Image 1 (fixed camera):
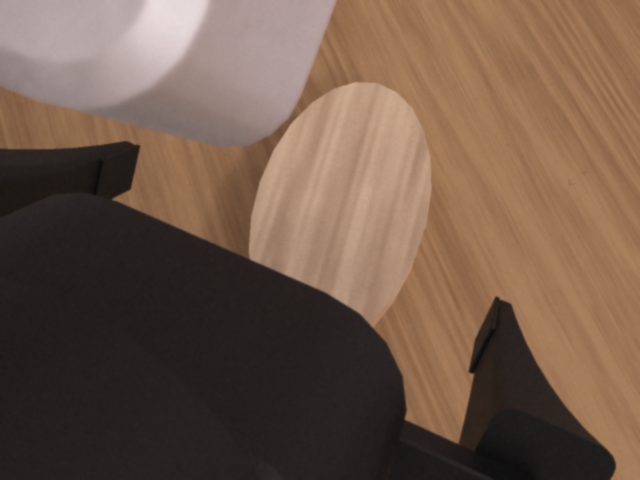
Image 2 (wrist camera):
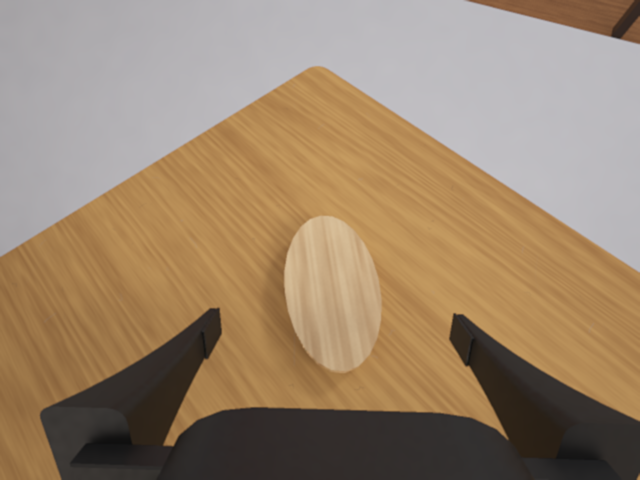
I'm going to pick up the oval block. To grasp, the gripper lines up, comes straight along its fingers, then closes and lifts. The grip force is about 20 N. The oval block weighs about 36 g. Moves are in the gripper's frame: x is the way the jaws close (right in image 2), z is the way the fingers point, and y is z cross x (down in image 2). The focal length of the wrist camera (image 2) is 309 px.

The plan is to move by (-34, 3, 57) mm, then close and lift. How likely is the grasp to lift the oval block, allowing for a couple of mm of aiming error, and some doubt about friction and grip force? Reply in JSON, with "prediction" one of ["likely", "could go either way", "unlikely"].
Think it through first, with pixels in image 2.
Open fingertips: (196, 272) and (359, 276)
Their height above the table: 8 mm
Way in: a finger hits the oval block at (362, 295).
Answer: {"prediction": "unlikely"}

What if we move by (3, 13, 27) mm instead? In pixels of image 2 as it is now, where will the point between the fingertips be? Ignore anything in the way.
(338, 315)

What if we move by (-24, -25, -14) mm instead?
(273, 285)

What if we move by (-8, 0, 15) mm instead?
(317, 305)

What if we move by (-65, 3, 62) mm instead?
(231, 269)

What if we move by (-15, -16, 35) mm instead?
(307, 259)

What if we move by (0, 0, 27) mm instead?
(334, 294)
